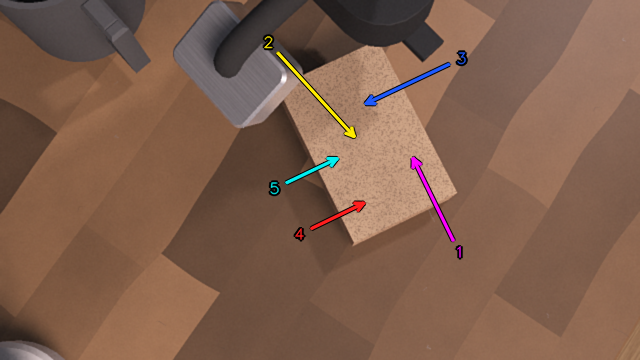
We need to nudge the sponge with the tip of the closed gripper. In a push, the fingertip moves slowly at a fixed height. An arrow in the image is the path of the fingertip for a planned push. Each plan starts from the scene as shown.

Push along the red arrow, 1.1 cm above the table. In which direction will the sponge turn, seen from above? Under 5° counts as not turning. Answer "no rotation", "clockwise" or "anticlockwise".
anticlockwise

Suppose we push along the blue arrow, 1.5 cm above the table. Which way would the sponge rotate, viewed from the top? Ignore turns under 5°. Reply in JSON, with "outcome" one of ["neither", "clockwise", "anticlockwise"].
{"outcome": "anticlockwise"}

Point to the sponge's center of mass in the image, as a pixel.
(364, 144)
